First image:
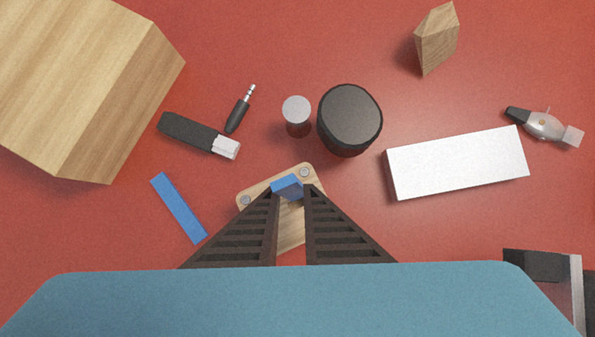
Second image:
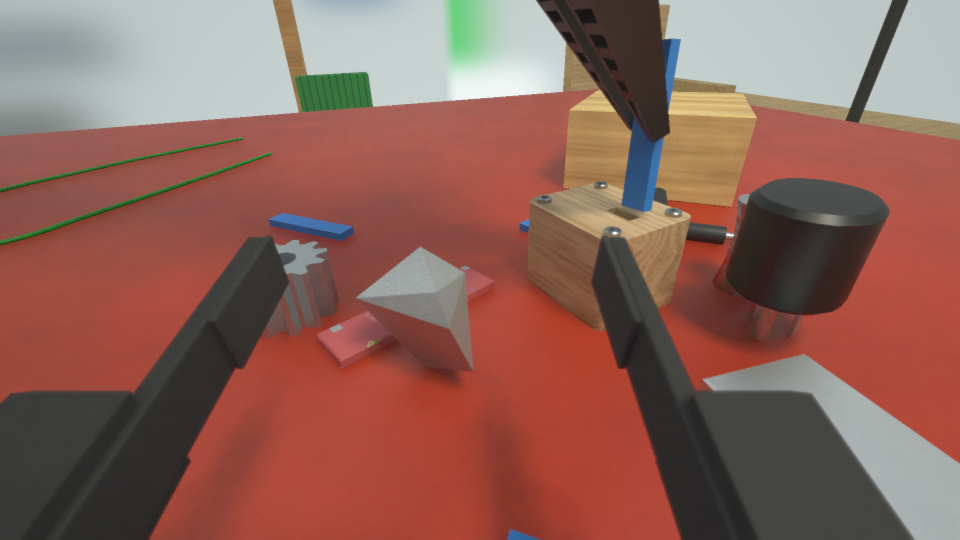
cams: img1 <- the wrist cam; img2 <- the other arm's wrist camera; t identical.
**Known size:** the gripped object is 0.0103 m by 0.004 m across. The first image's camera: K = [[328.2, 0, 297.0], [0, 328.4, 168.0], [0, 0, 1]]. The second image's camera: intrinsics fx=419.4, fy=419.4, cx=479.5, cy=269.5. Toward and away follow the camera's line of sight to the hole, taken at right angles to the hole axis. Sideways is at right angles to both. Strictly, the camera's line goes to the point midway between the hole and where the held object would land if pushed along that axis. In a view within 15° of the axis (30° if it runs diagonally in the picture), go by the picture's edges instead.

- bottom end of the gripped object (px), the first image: x=299, y=194
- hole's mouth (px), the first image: x=298, y=203
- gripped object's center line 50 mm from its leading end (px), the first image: x=284, y=183
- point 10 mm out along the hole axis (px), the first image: x=297, y=202
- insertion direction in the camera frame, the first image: [0.03, 0.14, 0.99]
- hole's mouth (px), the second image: x=622, y=213
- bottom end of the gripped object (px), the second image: x=636, y=207
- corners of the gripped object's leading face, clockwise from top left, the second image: x=621, y=204, x=629, y=203, x=651, y=210, x=643, y=212
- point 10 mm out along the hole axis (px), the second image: x=626, y=187
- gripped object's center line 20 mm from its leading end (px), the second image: x=645, y=150
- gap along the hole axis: 2.3 mm
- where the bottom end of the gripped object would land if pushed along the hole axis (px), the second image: x=635, y=213
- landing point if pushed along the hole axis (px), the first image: x=299, y=194
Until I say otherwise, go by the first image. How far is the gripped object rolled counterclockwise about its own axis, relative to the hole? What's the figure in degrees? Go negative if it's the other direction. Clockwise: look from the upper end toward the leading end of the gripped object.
-2
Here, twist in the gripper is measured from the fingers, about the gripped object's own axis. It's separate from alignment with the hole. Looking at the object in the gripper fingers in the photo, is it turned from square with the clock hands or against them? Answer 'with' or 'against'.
against
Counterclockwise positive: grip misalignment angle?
+21°
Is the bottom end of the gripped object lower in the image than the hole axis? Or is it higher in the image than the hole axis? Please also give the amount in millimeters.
higher, 4.6 mm
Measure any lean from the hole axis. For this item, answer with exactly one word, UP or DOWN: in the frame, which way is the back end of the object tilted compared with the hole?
UP
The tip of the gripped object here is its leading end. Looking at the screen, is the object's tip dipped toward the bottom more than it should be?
Yes
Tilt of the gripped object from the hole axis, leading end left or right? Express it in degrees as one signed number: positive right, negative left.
+5
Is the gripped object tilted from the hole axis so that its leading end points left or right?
right
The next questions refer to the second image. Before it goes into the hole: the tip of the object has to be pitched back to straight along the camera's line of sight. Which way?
Away from the lens
